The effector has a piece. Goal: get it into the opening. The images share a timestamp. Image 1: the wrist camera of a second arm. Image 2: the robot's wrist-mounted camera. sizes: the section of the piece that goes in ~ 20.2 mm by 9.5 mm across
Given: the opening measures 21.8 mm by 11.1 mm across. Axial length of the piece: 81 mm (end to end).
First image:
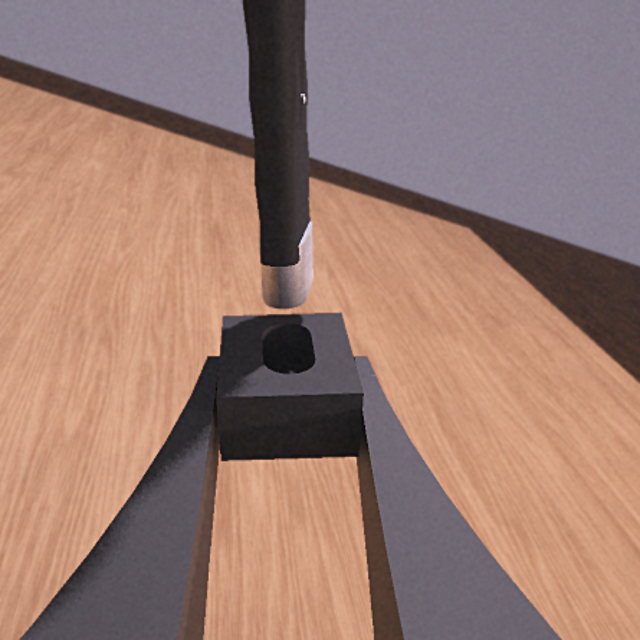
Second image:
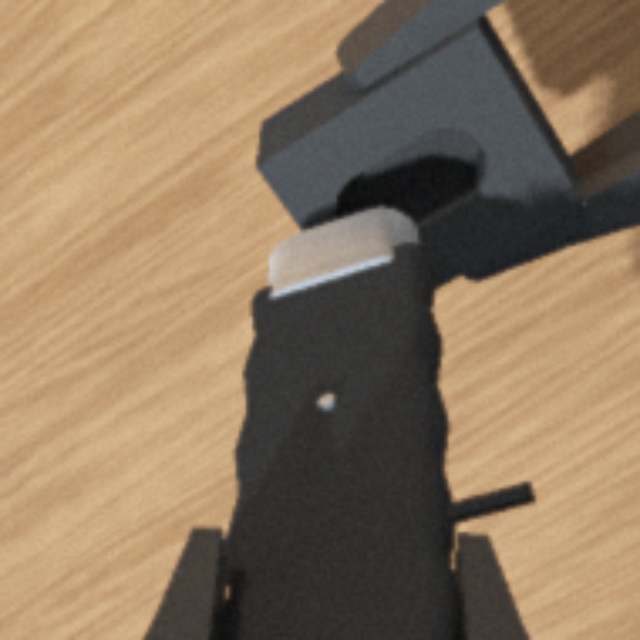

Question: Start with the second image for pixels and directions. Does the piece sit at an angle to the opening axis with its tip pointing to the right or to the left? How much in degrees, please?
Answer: 0 degrees

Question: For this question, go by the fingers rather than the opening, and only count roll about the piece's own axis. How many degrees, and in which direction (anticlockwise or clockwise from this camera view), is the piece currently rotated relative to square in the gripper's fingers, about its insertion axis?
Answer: 21°, anticlockwise

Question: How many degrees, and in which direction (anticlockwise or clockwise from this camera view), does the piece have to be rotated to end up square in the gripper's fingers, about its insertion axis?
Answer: 21°, clockwise

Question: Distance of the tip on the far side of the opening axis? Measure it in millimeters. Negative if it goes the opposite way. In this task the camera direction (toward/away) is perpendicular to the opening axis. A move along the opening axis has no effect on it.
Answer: 4

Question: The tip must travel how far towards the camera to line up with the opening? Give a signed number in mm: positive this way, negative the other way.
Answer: 4

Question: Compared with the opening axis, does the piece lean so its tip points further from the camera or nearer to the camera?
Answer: Nearer

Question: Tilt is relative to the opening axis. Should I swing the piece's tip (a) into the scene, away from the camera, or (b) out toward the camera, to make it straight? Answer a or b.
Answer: a

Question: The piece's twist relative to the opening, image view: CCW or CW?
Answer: CW

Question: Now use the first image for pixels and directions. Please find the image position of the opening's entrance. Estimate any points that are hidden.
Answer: [287, 346]

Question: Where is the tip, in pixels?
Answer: [289, 290]

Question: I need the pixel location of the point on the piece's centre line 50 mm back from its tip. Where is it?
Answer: [278, 45]

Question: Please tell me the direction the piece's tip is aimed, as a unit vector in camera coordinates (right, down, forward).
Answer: [0.06, 0.87, 0.48]

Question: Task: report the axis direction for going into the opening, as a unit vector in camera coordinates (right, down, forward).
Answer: [0.02, 0.86, 0.51]

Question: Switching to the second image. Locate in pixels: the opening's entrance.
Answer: [410, 189]

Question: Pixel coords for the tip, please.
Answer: [344, 251]

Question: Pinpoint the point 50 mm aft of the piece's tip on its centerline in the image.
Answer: [340, 487]

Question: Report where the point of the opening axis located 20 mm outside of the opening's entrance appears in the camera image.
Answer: [415, 257]

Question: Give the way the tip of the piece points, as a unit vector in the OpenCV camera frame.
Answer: [0.02, -0.62, 0.78]

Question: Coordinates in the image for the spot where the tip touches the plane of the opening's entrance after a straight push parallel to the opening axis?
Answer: [344, 221]

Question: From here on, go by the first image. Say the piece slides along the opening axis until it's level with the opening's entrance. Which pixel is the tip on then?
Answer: [289, 325]

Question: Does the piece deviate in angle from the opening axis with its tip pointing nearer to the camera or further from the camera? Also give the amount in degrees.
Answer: Nearer, 1 degree
